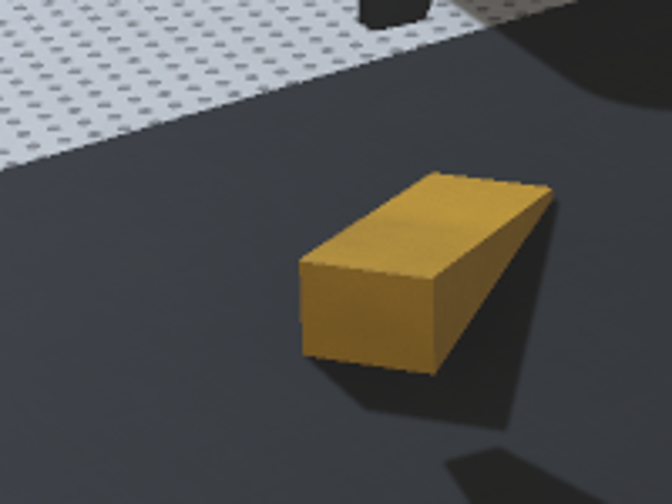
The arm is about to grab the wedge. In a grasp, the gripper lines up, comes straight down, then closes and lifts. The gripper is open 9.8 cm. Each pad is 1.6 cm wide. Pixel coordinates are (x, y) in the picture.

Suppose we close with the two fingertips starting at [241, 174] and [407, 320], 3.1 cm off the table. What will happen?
The fingers miss it, and close on air.
